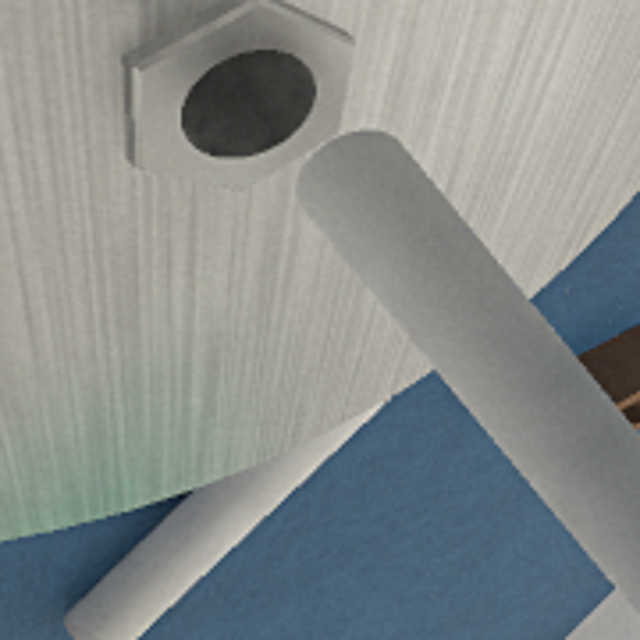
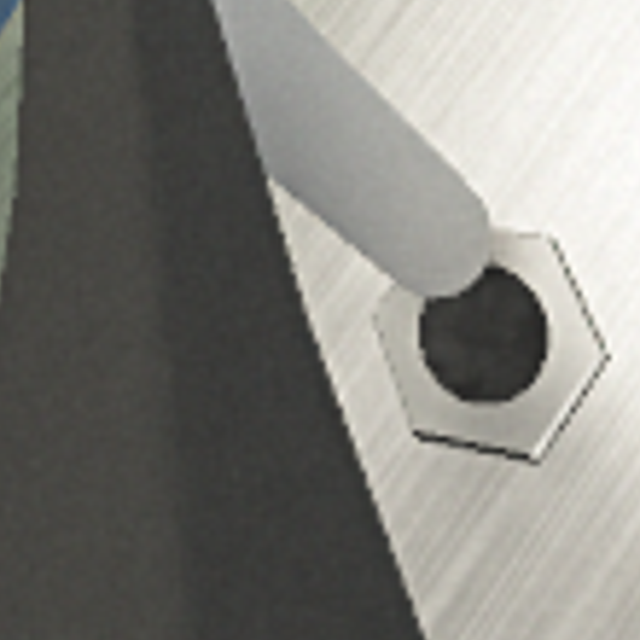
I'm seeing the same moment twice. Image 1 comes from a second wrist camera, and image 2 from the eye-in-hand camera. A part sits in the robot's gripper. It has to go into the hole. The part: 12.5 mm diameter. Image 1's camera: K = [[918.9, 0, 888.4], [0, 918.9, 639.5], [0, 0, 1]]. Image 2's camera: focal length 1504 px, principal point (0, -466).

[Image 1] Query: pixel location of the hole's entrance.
(251, 106)

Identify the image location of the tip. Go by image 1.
(353, 177)

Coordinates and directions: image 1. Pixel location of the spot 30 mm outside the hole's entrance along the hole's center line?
(463, 355)

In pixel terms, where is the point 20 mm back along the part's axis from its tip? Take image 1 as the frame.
(476, 326)

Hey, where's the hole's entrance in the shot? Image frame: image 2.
(482, 332)

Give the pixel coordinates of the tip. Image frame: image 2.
(431, 232)

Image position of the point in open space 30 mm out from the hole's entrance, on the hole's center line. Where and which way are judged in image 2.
(365, 208)

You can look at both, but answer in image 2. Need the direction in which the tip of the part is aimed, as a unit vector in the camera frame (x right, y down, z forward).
[0.53, 0.61, 0.59]

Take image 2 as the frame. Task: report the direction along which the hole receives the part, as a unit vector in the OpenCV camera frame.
[0.52, 0.66, 0.54]

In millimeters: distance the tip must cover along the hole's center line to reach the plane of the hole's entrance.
6.3 mm

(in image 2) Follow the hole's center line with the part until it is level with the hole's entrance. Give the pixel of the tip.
(454, 257)

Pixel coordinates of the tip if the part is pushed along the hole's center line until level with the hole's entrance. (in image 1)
(311, 127)

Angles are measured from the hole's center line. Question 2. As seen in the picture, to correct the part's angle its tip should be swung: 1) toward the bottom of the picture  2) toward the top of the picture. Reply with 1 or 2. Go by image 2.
1

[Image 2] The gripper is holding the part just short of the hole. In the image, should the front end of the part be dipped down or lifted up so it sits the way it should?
down

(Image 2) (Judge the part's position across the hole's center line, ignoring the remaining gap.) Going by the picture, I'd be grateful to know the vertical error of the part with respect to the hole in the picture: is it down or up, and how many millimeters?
Up, 7.8 mm
